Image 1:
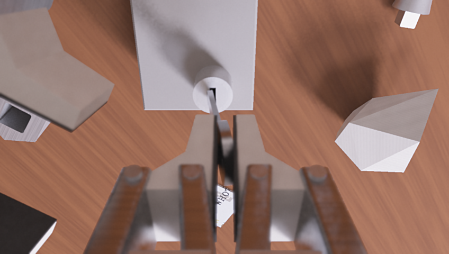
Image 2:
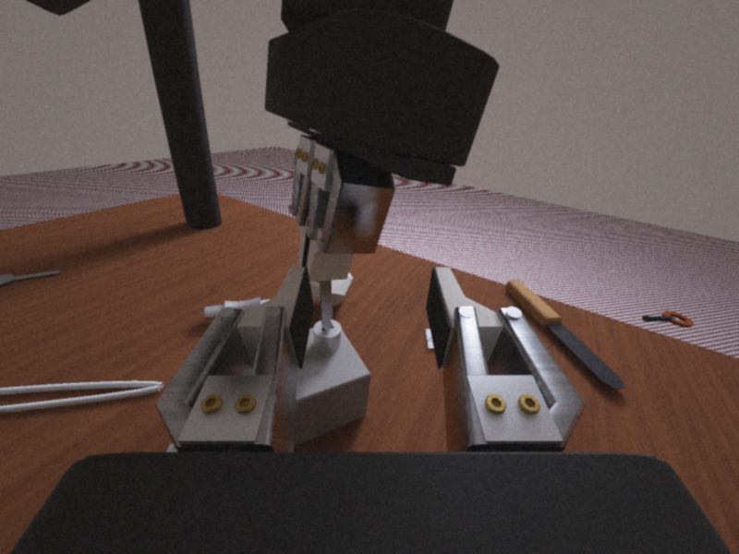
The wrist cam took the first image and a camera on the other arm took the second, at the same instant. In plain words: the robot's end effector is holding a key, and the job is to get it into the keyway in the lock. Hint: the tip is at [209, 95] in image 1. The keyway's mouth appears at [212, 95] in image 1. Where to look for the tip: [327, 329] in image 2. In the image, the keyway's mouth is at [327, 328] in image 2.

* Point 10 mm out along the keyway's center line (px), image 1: [212, 106]
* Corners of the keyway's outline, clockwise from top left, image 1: [209, 87], [216, 87], [216, 103], [209, 103]
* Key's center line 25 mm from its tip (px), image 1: [217, 124]
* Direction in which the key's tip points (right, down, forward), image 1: [-0.15, -0.51, 0.85]
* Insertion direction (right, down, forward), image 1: [0.00, -0.52, 0.86]
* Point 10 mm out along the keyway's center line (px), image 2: [327, 315]
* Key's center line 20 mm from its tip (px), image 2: [326, 300]
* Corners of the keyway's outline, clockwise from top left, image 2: [320, 328], [332, 325], [334, 327], [322, 331]
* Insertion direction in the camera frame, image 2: [-0.09, 0.85, 0.52]
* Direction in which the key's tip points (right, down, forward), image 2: [-0.02, 0.92, 0.40]
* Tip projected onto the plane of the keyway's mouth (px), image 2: [327, 329]
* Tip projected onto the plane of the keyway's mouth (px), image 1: [209, 94]
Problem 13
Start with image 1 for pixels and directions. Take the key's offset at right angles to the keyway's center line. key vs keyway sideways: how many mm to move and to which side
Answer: 1.6 mm, right
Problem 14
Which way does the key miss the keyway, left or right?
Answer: left
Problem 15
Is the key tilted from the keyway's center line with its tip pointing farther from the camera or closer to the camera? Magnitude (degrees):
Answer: 1° farther
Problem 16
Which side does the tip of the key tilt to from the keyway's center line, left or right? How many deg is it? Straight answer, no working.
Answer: 9° left
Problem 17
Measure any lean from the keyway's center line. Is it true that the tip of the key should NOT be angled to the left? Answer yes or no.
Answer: yes
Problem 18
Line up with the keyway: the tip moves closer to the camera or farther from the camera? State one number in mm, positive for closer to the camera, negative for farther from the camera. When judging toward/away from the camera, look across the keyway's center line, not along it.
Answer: -0.4
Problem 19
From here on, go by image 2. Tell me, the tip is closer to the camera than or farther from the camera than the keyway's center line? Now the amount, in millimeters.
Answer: 1.6 mm closer
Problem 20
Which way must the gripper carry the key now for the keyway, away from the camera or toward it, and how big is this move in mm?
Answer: Away from the camera, 1.6 mm.
